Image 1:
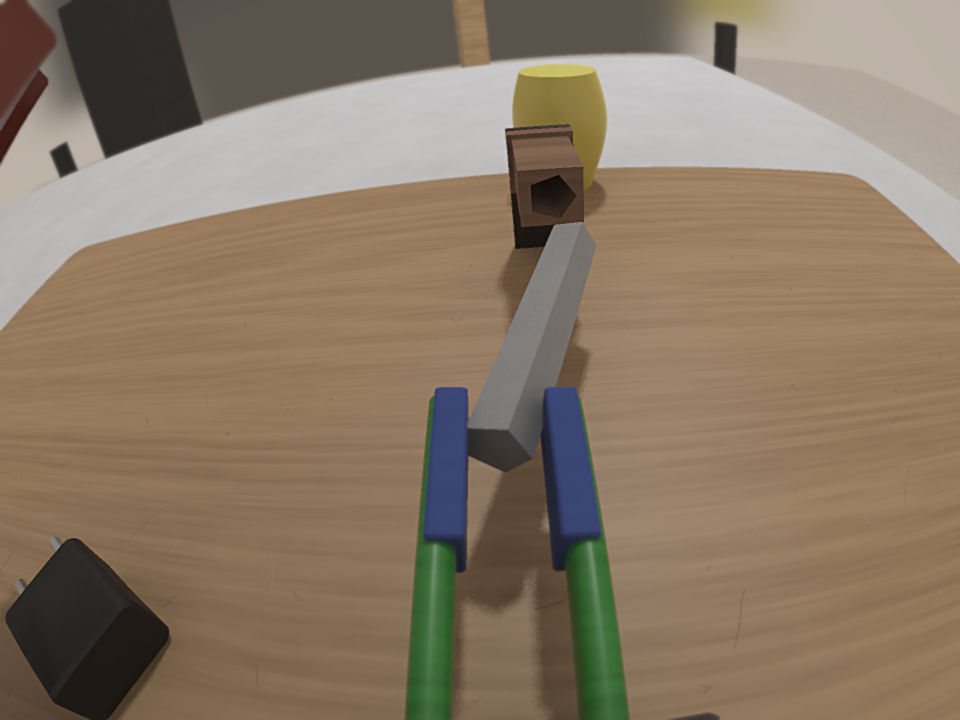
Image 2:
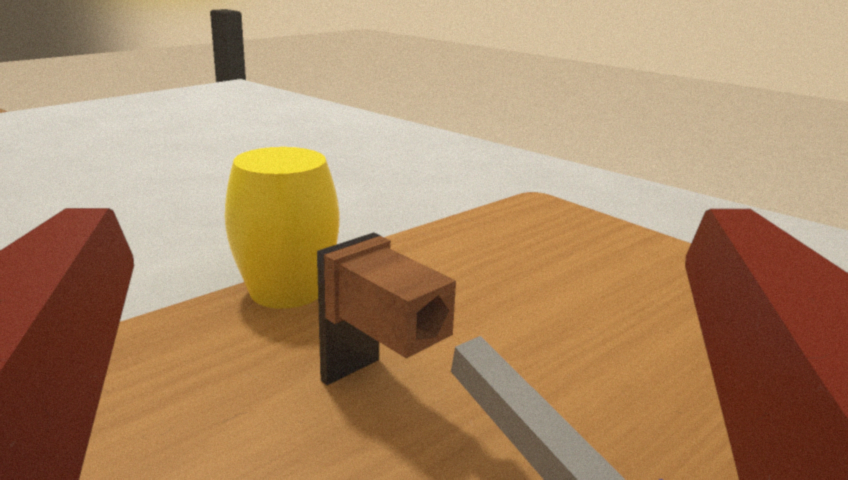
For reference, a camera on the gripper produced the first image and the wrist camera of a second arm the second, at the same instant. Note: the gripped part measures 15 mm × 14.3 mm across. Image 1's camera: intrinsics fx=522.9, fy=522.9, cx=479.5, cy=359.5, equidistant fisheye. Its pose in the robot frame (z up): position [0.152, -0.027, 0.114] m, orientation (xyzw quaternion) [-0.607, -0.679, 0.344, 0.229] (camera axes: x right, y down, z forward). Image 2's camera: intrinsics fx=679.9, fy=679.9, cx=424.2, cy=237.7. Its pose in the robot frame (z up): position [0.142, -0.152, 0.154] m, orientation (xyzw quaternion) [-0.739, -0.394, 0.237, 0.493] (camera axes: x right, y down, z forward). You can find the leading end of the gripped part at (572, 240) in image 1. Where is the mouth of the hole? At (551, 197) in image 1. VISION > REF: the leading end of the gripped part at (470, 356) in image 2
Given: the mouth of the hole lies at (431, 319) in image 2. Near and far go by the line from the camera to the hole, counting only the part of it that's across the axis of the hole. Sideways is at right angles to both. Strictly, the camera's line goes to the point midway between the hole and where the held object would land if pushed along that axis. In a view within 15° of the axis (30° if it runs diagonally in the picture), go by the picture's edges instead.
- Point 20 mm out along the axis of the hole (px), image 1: (559, 223)
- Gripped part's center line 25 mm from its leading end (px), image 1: (557, 282)
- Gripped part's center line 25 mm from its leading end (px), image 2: (512, 401)
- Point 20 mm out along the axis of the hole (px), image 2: (477, 344)
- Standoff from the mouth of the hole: 0.0133 m
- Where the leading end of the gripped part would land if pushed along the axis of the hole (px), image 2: (440, 340)
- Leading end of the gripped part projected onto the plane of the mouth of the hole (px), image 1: (566, 222)

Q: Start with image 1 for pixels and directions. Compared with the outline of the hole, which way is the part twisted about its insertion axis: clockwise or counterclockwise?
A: It's twisted clockwise.

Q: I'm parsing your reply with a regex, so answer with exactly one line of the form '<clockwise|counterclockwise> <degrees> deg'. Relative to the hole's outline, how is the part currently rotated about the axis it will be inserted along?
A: clockwise 6 deg

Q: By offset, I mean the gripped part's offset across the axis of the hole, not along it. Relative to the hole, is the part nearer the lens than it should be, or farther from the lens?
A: Farther

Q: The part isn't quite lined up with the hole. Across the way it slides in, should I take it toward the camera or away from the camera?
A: toward

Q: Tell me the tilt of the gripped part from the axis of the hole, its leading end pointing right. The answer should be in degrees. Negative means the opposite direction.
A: 18
